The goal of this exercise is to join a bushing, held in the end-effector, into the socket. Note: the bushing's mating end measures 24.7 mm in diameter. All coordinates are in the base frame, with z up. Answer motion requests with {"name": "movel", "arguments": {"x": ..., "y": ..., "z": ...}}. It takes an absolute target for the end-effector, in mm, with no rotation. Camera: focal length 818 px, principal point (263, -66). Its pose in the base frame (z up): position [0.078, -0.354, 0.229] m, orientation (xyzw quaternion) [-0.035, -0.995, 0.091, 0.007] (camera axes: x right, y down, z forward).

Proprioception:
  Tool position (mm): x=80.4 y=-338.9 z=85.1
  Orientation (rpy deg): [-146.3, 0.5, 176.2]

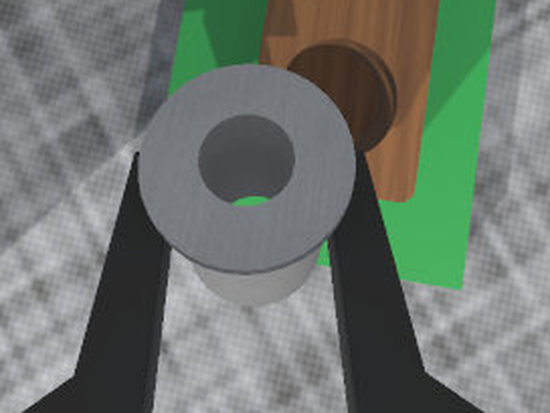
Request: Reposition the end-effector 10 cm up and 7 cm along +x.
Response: {"name": "movel", "arguments": {"x": 150.4, "y": -338.9, "z": 185.1}}
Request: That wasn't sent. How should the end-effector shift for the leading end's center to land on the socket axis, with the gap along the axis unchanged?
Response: {"name": "movel", "arguments": {"x": 61.1, "y": -362.1, "z": 85.1}}
